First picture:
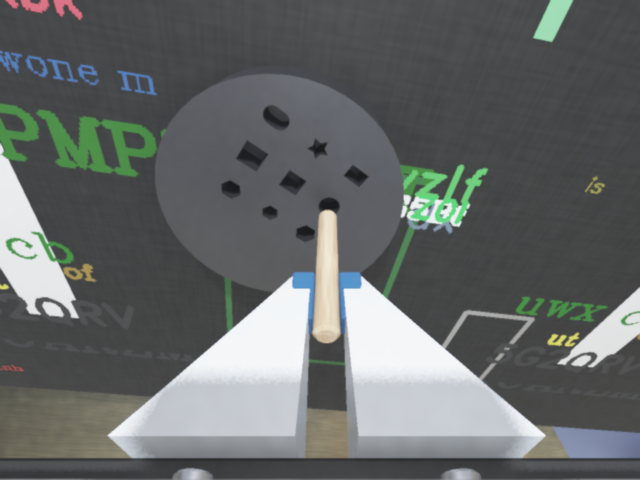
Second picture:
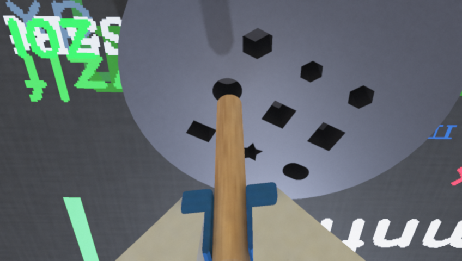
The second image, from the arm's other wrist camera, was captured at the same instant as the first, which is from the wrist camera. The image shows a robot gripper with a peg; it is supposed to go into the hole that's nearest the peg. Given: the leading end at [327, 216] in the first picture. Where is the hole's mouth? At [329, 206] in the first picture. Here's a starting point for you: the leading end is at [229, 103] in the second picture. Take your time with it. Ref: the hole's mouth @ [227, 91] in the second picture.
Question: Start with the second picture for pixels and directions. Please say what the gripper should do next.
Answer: It's lined up and straight, so push it straight in.
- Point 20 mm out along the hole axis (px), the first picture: [329, 236]
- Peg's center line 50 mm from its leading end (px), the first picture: [326, 327]
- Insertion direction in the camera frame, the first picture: [0.00, -0.58, 0.81]
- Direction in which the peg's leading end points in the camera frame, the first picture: [0.01, -0.58, 0.81]
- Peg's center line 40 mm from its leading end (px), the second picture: [230, 217]
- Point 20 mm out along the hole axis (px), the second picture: [226, 134]
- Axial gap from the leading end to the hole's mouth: 6.8 mm
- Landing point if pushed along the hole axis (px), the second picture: [229, 89]
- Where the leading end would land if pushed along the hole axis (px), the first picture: [327, 207]
